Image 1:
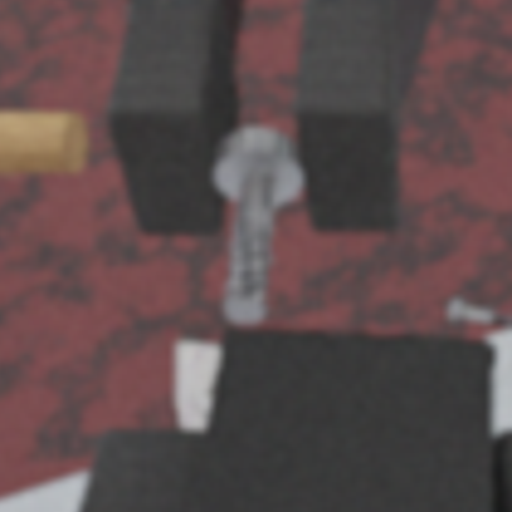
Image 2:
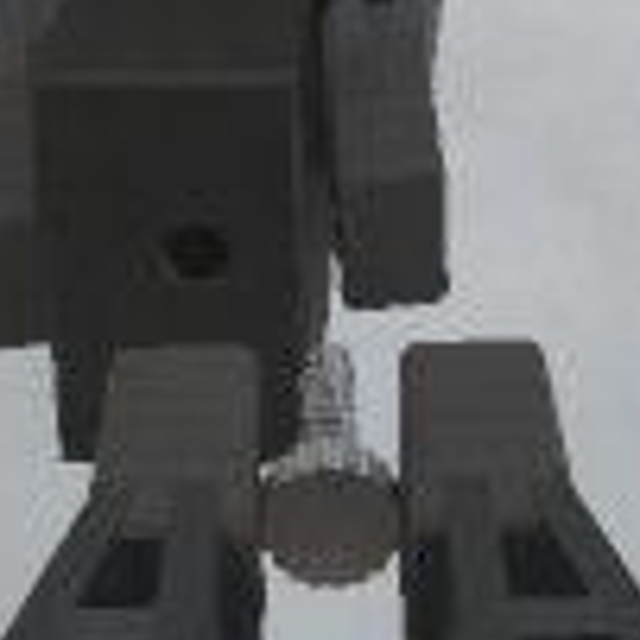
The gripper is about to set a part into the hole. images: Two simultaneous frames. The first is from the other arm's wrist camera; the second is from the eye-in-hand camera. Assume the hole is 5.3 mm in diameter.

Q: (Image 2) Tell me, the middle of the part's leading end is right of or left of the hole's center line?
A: Right
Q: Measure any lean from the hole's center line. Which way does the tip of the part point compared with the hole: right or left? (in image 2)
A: Left
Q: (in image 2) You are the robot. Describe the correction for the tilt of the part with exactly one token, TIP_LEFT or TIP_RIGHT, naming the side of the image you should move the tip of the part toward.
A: TIP_RIGHT
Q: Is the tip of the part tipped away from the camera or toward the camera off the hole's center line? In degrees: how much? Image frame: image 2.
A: Away, 2°
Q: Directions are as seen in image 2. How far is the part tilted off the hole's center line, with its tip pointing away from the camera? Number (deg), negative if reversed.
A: 2
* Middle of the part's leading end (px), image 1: [244, 312]
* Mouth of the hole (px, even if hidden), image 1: [347, 432]
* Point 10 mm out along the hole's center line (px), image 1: [358, 334]
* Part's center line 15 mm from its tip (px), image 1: [258, 188]
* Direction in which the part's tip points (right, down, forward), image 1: [-0.04, 0.67, -0.75]
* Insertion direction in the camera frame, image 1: [-0.10, 0.65, -0.75]
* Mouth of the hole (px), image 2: [196, 255]
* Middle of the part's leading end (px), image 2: [328, 363]
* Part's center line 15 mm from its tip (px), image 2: [330, 487]
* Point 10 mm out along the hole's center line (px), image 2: [181, 323]
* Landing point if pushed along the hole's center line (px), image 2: [335, 273]
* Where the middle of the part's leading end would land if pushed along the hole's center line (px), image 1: [222, 434]
